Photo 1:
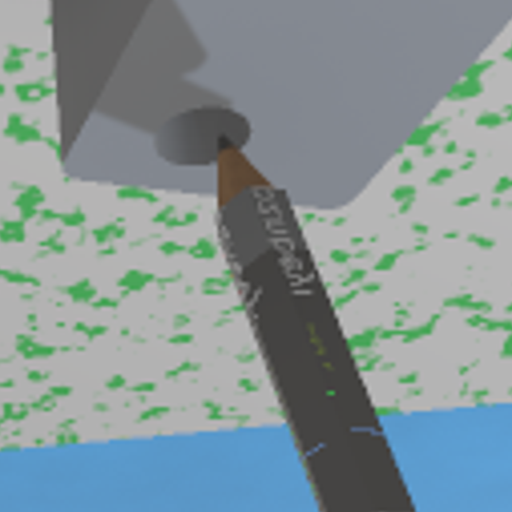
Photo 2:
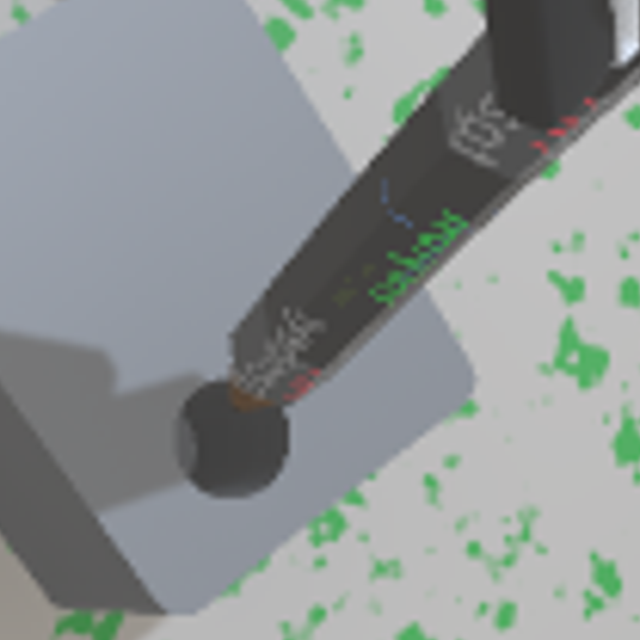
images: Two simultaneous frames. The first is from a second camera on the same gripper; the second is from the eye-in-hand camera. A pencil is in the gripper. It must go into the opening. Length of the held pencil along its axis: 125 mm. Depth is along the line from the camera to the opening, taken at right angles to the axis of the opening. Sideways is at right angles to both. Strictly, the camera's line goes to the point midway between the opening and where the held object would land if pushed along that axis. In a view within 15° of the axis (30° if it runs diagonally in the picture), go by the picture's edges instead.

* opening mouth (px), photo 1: [202, 137]
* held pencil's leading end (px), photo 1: [221, 137]
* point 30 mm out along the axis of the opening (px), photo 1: [222, 342]
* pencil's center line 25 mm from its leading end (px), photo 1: [274, 275]
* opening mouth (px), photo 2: [232, 438]
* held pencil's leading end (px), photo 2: [235, 408]
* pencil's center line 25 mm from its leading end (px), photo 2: [314, 317]
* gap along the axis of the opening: 2 mm
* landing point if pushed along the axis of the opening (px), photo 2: [228, 409]
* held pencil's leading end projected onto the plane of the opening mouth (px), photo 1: [220, 126]

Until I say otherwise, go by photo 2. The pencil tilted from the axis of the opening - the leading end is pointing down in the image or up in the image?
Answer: down

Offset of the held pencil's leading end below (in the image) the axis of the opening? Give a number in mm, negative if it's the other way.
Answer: -3

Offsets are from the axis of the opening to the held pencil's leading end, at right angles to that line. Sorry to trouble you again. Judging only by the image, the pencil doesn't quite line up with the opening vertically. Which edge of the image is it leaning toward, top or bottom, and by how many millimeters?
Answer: Top, 3 mm

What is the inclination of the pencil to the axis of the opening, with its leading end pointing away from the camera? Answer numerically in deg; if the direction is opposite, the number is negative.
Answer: +4

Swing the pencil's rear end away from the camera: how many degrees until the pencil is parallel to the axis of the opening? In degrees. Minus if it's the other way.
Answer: +4

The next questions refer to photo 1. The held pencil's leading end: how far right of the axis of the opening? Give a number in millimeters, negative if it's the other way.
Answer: +2

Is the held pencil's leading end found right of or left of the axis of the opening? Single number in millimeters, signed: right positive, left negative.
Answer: +2
